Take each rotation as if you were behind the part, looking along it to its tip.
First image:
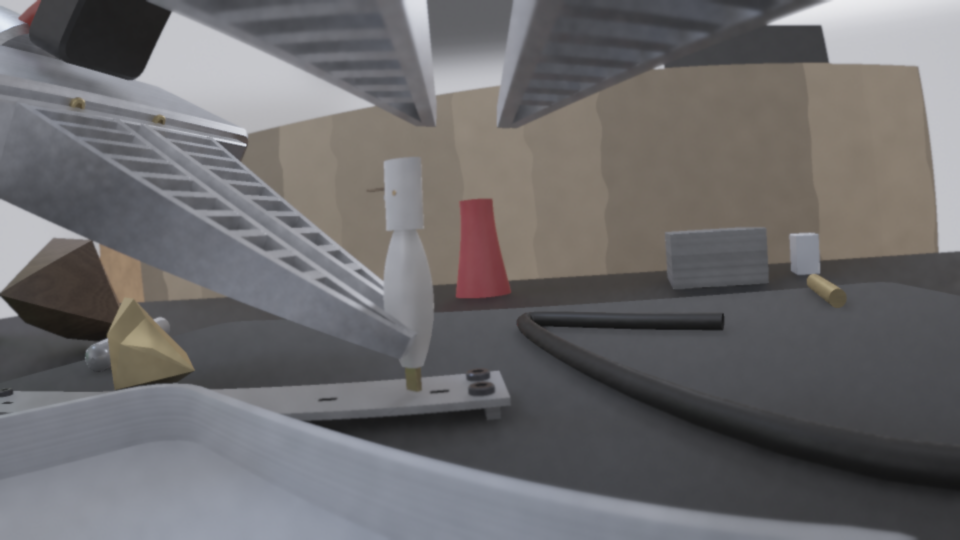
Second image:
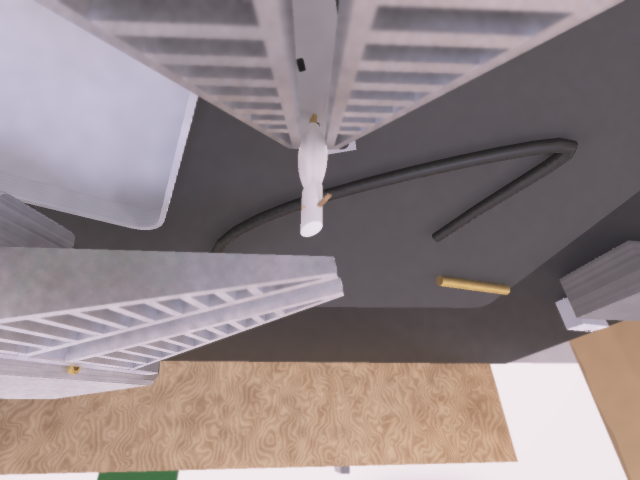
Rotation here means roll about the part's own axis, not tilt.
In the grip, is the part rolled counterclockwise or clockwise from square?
Clockwise

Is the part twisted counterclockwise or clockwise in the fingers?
Clockwise
